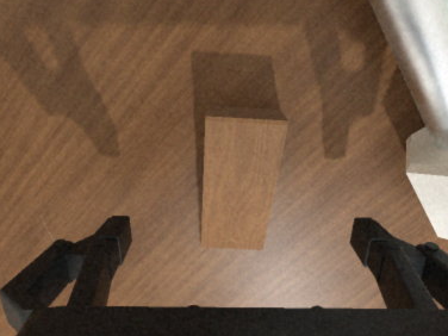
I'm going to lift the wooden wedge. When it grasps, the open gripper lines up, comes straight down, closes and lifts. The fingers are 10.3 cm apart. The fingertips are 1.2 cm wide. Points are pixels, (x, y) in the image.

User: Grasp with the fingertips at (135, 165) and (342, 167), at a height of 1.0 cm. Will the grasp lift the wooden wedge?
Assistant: Yes.
